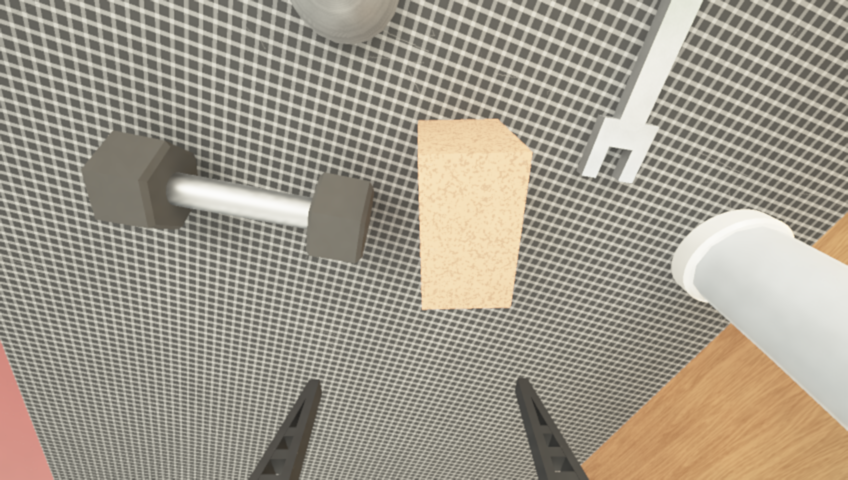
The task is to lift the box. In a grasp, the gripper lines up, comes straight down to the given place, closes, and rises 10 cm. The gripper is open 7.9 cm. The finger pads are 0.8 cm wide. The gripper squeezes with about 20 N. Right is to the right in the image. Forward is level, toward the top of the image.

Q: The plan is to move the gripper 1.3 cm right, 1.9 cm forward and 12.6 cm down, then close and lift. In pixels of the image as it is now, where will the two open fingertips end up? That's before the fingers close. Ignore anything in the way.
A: (381, 210) and (494, 210)

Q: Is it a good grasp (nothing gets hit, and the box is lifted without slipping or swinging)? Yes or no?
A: No

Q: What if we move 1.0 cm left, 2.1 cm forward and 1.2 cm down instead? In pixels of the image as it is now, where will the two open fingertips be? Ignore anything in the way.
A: (296, 325) and (492, 325)

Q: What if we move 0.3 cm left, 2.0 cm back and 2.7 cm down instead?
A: (335, 366) and (492, 365)

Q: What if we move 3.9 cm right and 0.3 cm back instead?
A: (418, 390) and (610, 388)

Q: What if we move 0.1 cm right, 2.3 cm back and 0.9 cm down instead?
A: (336, 400) and (507, 398)

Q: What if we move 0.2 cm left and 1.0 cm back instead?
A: (318, 401) and (507, 400)

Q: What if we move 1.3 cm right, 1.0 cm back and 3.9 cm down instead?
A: (367, 333) and (519, 332)

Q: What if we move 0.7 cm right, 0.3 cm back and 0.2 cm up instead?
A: (339, 394) and (533, 393)

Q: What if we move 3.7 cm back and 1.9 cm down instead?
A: (341, 400) and (496, 399)
